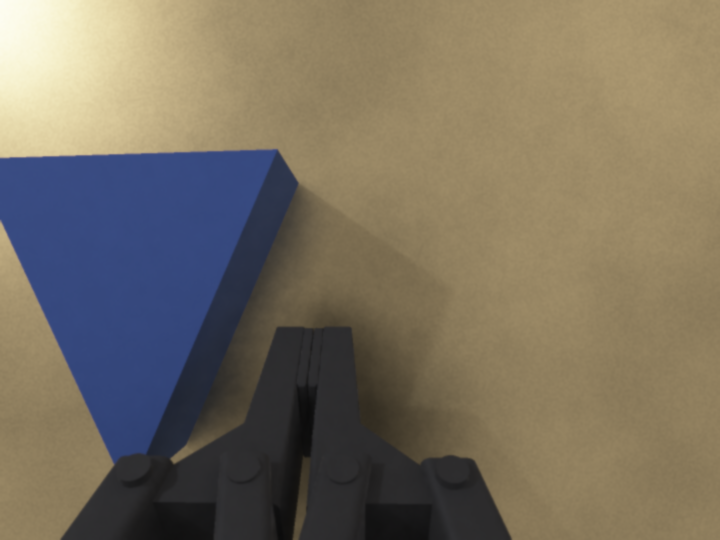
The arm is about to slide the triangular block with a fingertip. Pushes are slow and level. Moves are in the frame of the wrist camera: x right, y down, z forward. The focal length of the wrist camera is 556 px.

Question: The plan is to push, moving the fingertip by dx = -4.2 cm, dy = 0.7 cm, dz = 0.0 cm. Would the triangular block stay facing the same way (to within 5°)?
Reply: No

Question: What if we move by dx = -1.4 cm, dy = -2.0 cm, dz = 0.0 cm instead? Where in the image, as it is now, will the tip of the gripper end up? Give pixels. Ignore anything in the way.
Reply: (248, 263)
